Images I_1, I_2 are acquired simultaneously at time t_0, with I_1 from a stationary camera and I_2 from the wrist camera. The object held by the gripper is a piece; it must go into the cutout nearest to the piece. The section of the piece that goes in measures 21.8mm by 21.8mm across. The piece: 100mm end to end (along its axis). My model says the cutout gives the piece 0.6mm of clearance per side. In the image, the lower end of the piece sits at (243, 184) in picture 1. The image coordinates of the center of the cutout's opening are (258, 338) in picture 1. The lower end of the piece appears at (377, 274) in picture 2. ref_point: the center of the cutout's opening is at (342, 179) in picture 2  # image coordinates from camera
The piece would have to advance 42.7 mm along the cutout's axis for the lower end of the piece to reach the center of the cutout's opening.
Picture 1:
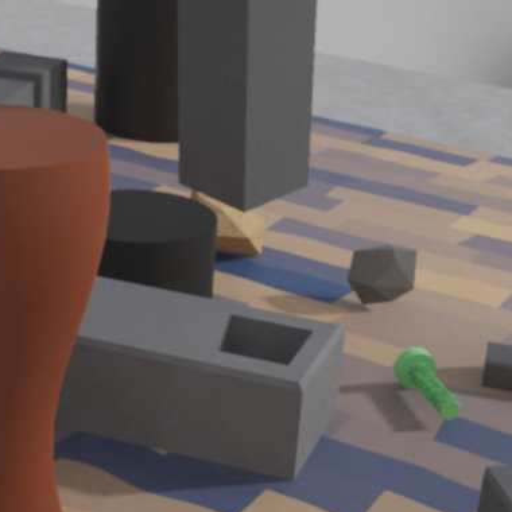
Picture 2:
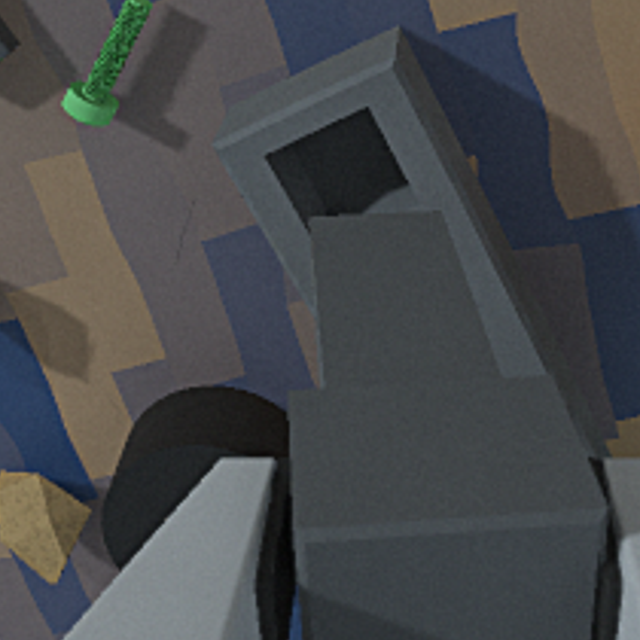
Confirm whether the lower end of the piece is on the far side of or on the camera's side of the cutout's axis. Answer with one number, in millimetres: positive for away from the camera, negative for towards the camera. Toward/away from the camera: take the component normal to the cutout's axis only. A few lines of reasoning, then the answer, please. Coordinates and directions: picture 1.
Picture 1: tip at (243, 184), cutout at (258, 338)
Picture 2: tip at (377, 274), cutout at (342, 179)
Let g be the gap along the axis, d the offset away from picture 1's camera, and s the offset to the right in picture 1
s ≈ -6.7 mm
In picture 1 it looks 36.4 mm out along the axis: 0.91 g + 0.42 d = 36.4
In picture 2 it looks 14.7 mm out along the axis: 0.36 g + 0.76 d - 0.55 s = 14.7
Solving: g = 42.6 mm, d = -5.7 mm
Answer: -5.7
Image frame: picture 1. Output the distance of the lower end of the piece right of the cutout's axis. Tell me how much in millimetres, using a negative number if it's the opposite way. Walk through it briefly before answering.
Tip at (243, 184), cutout at (258, 338)
Gap along the axis ≈ 42.7 mm
Pushed straight in, it lands at (231, 346)
Its miss has a component of 26.2 px left
Scale that way ≈ 3.94 px/mm
Offset = 26.2 / 3.94 = 6.6 mm
Answer: -6.6
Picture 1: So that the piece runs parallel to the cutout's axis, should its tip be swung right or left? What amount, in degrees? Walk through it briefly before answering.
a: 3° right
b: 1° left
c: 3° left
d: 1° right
Tip at (243, 184)
30 mm back along its center line: (246, 63)
If it were straight, that would be at (252, 59)
The difference has a component of 6.2 px left
At about 4.39 px/mm, that's 6.2 / 4.39 = 1.4 mm
Its tail end leans asin(1.4 / 30) = 3° that way, so its tip points right
Answer: c
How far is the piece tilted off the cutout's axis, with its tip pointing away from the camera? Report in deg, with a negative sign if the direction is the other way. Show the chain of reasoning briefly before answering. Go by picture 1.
If it were straight, the piece would be seen about 72° from end-on
It's seen about 65° from end-on
Its tail end leans 72 - 65 = 7° towards the camera, so its tip points away from the camera
Answer: 7
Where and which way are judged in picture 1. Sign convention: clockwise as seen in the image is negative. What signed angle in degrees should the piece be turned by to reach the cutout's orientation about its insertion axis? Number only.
25
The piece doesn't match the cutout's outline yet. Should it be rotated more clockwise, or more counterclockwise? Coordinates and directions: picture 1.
It should be rotated more counterclockwise.
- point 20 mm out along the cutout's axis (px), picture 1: (264, 266)
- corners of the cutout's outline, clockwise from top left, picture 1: (230, 314), (313, 330), (288, 365), (200, 347)
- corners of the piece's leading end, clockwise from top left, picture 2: (309, 217), (441, 210), (441, 329), (315, 336)
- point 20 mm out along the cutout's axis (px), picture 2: (335, 217)
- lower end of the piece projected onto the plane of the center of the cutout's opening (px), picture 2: (386, 184)
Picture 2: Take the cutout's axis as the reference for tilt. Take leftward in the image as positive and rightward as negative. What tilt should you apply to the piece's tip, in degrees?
-6°
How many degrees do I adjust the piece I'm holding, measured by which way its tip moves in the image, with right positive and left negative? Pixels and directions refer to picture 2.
6°
